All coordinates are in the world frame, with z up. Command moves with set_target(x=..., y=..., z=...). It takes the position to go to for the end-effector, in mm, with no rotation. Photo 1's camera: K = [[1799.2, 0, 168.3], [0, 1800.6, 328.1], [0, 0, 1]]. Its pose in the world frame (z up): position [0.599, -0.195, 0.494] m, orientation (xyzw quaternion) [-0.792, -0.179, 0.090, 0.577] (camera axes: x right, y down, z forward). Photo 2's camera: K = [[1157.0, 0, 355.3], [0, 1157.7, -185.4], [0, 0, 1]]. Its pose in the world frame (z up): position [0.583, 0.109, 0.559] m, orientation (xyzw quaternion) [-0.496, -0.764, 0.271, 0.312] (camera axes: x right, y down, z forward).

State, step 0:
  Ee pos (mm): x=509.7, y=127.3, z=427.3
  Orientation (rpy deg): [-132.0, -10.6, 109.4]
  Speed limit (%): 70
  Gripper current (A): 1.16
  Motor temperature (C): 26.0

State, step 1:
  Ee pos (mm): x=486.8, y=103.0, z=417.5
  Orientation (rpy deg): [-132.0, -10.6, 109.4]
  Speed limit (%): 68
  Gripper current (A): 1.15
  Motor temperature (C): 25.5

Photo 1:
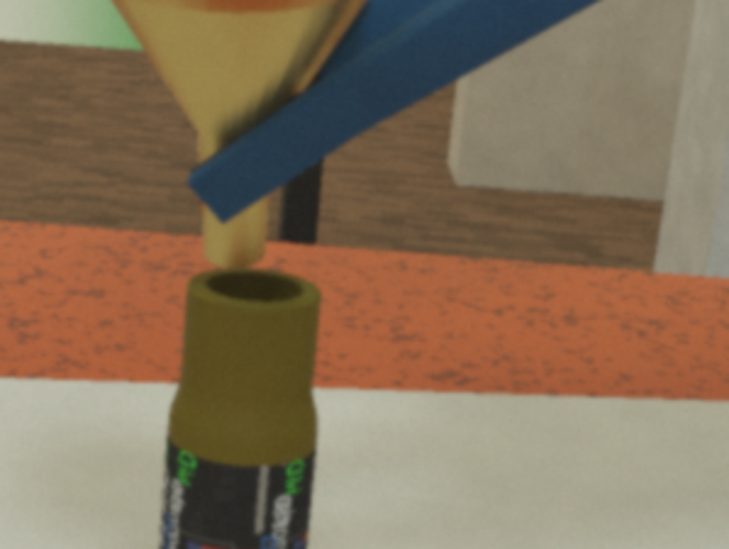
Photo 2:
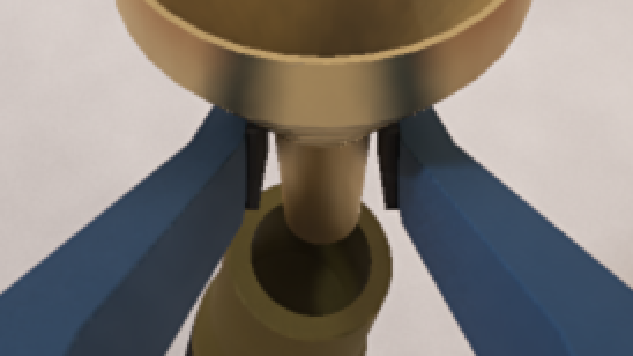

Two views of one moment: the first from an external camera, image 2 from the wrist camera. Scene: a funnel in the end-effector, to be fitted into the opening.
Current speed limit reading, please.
68%

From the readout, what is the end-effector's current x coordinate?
486.8
